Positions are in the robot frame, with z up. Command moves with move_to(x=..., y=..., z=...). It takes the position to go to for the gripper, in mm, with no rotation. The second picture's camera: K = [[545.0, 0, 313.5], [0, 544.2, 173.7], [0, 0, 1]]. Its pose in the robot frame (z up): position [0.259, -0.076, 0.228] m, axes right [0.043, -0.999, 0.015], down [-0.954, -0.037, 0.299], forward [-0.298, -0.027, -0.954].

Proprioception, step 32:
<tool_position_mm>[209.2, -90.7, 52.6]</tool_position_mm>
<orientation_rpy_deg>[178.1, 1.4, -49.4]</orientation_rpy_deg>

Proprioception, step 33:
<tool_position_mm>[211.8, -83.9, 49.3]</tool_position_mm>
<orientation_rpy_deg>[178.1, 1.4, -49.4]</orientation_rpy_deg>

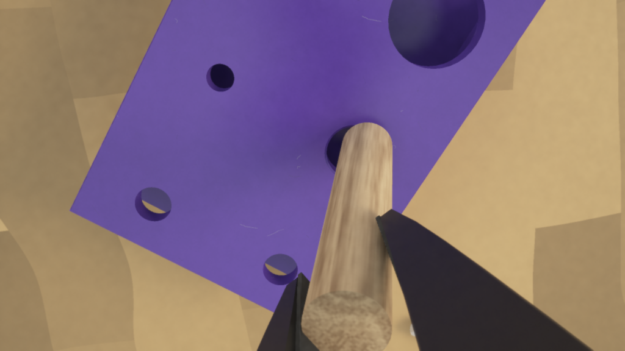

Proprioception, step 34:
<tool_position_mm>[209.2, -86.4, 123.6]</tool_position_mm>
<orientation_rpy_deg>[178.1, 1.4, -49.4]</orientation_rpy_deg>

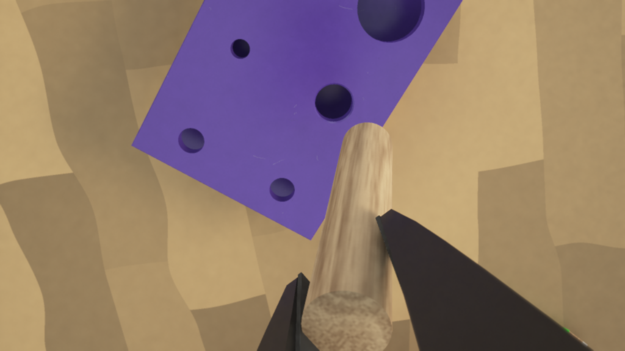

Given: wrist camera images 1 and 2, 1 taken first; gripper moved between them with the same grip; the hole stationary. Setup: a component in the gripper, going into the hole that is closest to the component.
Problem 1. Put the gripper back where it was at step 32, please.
move_to(x=209.2, y=-90.7, z=52.6)
